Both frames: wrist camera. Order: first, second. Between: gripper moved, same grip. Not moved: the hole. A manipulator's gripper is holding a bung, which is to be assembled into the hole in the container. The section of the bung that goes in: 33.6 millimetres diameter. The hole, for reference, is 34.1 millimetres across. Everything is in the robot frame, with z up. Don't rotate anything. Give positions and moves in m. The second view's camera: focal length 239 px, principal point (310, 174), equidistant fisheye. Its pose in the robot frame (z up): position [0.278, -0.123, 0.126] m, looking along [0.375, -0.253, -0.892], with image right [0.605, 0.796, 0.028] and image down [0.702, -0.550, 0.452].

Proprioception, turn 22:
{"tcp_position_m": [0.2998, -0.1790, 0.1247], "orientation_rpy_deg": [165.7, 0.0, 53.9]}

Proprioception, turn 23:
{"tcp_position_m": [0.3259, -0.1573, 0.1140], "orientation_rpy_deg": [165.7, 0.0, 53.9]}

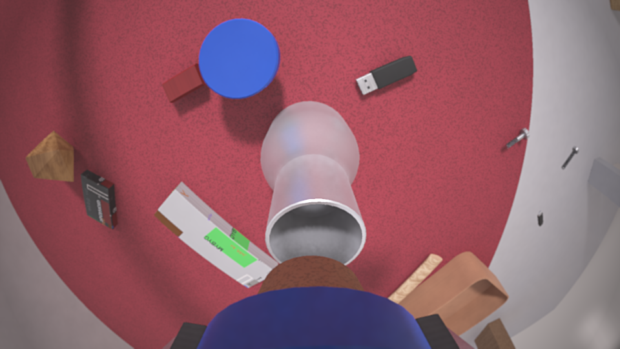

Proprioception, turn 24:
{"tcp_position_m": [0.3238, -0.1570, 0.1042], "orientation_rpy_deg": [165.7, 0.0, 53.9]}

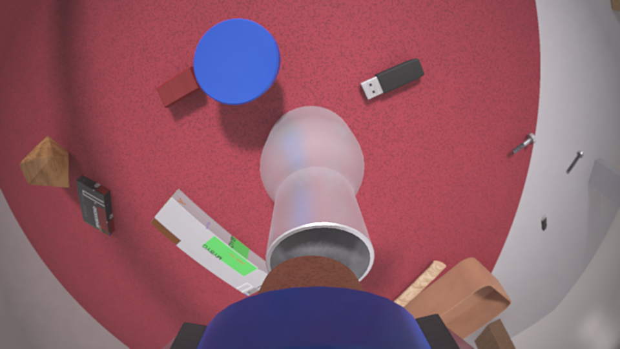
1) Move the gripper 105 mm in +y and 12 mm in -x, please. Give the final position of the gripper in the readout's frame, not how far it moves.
[0.3118, -0.0520, 0.1042]
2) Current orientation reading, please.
[165.7, 0.0, 53.9]
